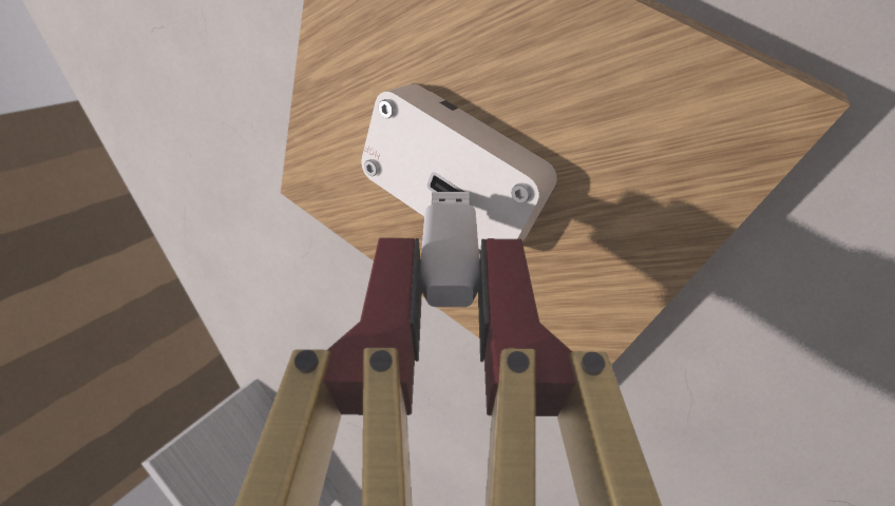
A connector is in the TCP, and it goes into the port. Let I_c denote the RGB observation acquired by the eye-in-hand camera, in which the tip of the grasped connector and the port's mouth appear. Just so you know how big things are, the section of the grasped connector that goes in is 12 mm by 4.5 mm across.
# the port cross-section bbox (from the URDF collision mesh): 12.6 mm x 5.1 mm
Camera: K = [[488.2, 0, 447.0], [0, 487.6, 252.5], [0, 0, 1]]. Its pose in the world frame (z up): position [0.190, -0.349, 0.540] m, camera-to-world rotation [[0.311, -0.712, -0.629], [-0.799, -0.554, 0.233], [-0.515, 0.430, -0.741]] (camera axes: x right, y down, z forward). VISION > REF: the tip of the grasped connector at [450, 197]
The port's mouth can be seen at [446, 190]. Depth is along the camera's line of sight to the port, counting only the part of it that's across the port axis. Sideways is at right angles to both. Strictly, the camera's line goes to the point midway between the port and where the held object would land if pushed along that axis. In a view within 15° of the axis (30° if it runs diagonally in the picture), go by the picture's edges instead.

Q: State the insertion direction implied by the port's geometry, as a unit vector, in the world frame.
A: [0.00, 0.00, -1.00]
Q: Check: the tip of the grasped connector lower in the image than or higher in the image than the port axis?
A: Lower
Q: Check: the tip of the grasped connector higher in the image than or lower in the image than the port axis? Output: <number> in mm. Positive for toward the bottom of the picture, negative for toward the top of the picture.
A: 3
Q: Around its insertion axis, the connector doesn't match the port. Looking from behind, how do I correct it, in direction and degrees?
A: Clockwise by 20°
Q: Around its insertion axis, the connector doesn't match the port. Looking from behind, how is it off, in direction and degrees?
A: Counter-clockwise by 20°
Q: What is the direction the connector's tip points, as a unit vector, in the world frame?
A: [-0.09, 0.51, -0.86]
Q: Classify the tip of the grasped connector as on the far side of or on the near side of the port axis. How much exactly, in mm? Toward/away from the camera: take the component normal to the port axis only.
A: Near side, 2 mm
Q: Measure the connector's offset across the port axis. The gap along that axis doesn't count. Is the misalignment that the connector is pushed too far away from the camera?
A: No
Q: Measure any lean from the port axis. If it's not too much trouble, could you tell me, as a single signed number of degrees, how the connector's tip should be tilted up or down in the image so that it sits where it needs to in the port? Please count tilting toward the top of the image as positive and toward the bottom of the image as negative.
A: -24°
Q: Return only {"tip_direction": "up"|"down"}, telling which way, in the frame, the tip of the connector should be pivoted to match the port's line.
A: {"tip_direction": "down"}
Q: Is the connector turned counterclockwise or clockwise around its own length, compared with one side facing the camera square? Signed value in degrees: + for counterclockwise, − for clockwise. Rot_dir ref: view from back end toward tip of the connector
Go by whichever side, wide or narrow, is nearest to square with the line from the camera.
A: 0
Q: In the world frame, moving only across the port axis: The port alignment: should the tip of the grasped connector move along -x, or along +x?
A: -x
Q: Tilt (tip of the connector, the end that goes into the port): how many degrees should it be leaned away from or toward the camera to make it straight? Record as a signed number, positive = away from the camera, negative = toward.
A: -21°
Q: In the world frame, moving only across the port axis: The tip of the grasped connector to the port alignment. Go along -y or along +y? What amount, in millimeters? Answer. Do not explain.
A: +y, 3 mm
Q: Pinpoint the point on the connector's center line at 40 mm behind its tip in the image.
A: [450, 273]
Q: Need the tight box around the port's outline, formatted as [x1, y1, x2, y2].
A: [429, 174, 464, 206]
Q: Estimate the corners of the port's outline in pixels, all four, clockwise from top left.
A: [433, 174], [464, 194], [459, 206], [429, 186]
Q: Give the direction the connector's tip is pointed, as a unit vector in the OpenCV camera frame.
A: [0.01, -0.59, 0.81]
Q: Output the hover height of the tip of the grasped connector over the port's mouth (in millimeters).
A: 3 mm
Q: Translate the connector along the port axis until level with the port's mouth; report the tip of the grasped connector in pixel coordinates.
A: [455, 194]
